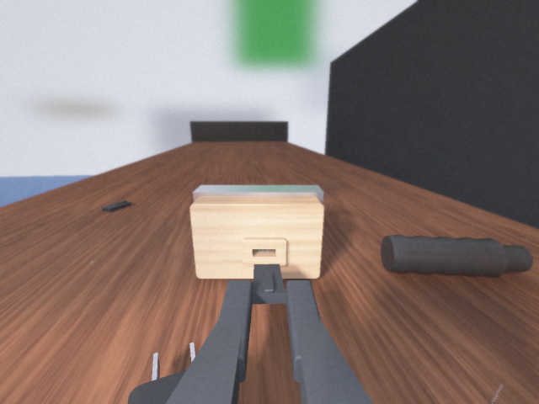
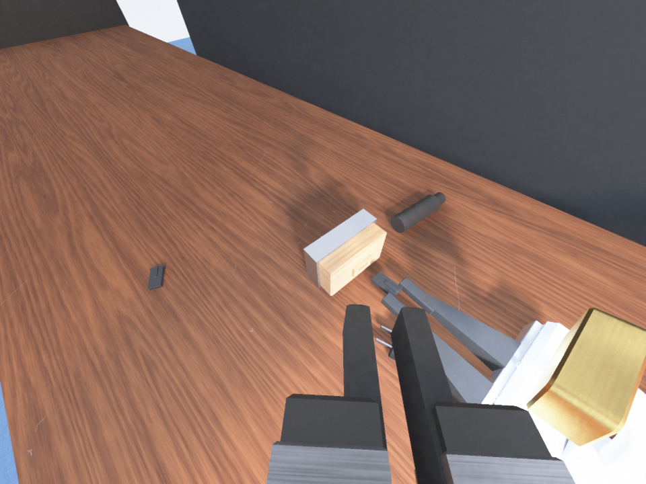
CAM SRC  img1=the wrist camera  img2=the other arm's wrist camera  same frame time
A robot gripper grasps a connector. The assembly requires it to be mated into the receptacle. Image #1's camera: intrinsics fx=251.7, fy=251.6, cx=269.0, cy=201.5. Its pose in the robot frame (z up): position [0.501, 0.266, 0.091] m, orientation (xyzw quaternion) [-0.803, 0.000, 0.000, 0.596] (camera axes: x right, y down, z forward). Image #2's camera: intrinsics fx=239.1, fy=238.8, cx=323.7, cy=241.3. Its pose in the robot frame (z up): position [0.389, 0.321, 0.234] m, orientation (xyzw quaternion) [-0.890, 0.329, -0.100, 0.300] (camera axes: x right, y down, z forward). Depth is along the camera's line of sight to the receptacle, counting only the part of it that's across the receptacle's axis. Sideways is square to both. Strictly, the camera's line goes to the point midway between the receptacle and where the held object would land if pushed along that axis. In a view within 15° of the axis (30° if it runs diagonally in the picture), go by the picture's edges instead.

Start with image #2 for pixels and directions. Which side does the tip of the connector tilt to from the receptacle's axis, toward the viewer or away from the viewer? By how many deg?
Away, 3°

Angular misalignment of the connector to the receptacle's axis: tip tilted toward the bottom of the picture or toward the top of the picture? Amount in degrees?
Down, 4°

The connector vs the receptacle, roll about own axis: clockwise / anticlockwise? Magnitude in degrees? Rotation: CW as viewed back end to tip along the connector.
0°
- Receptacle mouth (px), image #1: (264, 253)
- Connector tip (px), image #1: (266, 267)
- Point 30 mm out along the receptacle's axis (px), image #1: (262, 284)
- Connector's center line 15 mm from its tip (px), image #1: (267, 283)
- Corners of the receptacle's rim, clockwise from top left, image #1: (252, 249), (276, 249), (275, 256), (252, 256)
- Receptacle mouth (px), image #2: (362, 266)
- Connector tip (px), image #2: (375, 276)
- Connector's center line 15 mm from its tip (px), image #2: (387, 285)
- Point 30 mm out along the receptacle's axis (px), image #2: (385, 287)
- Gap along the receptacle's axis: 16 mm
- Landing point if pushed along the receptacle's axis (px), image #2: (364, 266)
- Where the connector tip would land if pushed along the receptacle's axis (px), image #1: (267, 253)

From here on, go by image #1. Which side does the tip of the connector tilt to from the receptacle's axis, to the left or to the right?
Left
